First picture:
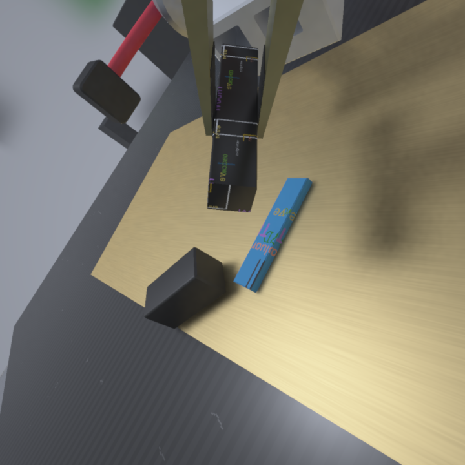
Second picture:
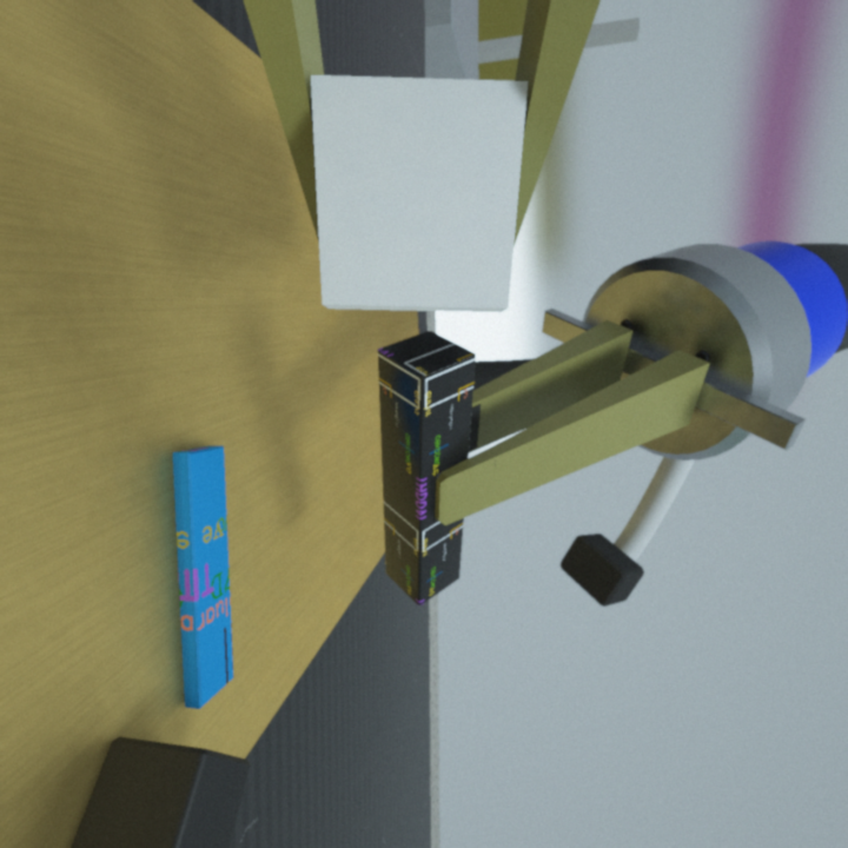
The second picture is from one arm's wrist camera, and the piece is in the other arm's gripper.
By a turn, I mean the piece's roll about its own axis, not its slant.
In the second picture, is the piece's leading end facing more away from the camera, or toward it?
Toward
